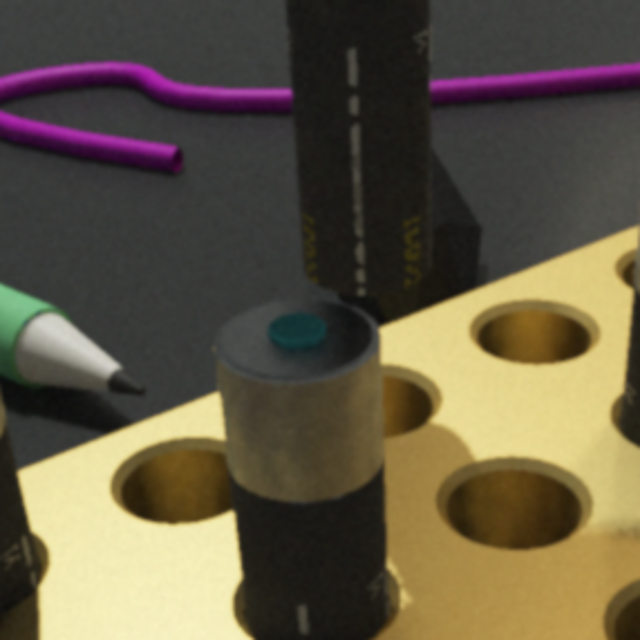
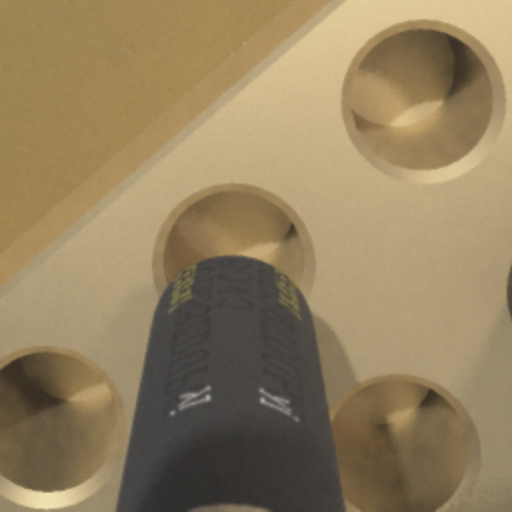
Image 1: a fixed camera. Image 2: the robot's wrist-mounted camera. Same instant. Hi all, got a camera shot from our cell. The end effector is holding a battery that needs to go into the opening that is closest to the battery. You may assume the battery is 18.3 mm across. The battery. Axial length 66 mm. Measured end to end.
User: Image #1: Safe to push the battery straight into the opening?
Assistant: Yes. It's lined up and straight, so guide it straight in.
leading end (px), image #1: (367, 266)
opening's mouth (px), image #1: (372, 399)
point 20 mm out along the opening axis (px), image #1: (368, 281)
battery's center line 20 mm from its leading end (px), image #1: (362, 130)
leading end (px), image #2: (232, 335)
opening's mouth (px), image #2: (233, 265)
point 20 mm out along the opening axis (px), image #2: (233, 326)
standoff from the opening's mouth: 22.4 mm
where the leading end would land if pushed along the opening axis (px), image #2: (233, 265)
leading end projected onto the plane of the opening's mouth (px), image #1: (372, 399)
